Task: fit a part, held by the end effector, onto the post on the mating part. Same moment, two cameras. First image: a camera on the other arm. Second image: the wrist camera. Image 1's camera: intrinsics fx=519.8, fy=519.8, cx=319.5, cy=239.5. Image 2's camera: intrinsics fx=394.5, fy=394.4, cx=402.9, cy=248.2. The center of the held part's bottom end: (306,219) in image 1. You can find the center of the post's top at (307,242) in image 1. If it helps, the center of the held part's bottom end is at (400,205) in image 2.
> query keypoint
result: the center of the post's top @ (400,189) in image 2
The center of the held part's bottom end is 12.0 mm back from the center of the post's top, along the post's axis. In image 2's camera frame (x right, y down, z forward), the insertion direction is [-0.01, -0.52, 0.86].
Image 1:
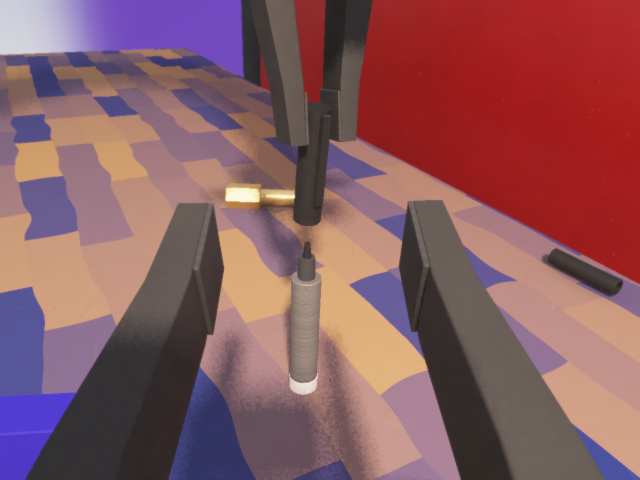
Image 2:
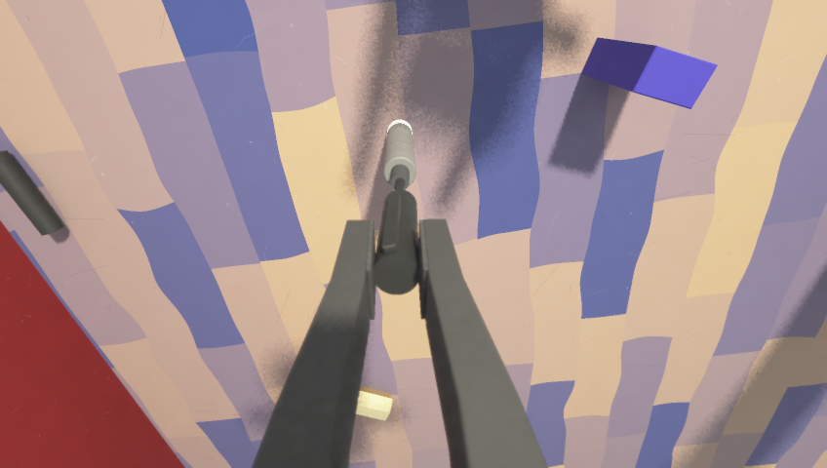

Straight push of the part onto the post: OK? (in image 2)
No. Swing the part's back end 4° away from the camera, pivoting on its leading end. Move the part 2 mm toward the camera. Then guide it straight on.
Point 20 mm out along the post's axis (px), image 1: (308,206)
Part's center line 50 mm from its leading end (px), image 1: (315,120)
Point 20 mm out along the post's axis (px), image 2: (400,209)
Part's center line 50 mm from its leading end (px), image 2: (396,265)
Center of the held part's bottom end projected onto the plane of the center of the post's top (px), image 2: (400,193)
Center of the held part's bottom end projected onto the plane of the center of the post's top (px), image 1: (306,241)
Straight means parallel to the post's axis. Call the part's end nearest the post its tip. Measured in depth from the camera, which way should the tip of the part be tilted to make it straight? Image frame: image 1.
Toward the camera
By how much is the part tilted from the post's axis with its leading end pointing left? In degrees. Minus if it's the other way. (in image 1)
+3
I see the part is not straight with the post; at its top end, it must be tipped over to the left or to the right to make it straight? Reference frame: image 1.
It must be tipped to the left.
